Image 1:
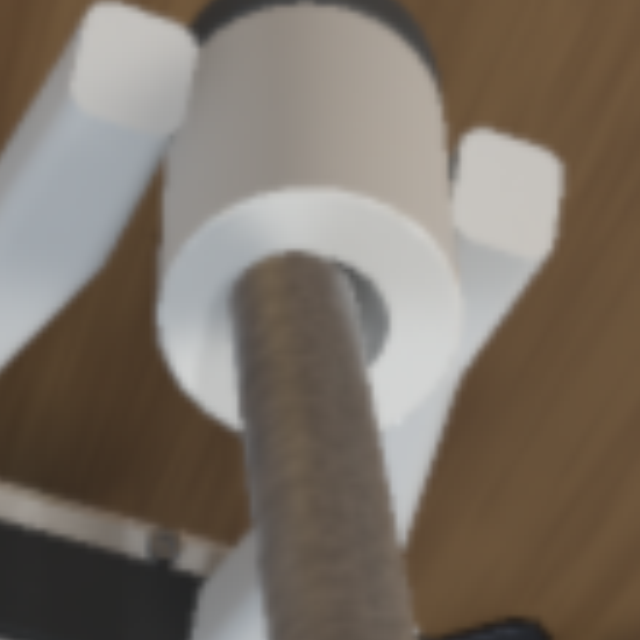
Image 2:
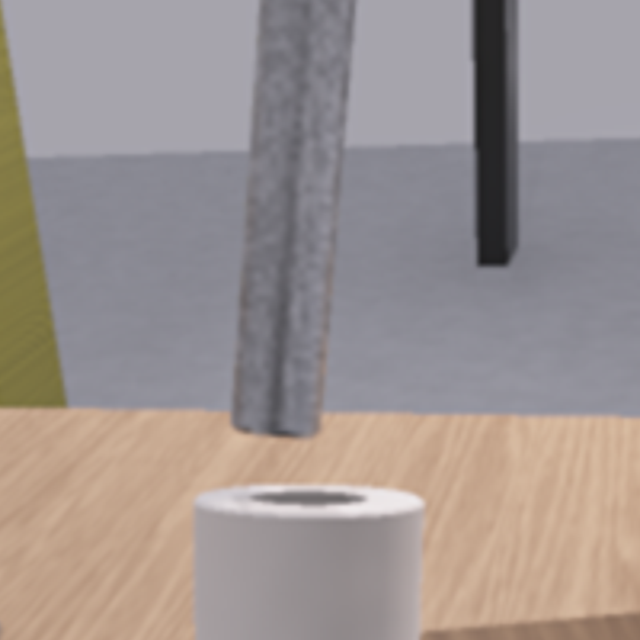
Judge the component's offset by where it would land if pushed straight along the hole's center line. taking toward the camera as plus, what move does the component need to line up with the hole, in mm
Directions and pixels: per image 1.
-6.4 mm

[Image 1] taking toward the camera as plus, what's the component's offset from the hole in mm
+6.4 mm

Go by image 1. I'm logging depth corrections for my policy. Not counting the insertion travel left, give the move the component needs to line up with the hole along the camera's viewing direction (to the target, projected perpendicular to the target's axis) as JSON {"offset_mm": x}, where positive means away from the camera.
{"offset_mm": 6.4}

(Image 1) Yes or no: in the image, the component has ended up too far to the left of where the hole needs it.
Yes

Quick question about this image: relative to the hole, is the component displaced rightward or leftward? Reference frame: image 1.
It's displaced leftward.

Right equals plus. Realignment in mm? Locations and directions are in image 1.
1.6 mm

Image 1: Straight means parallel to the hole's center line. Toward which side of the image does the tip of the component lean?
Left
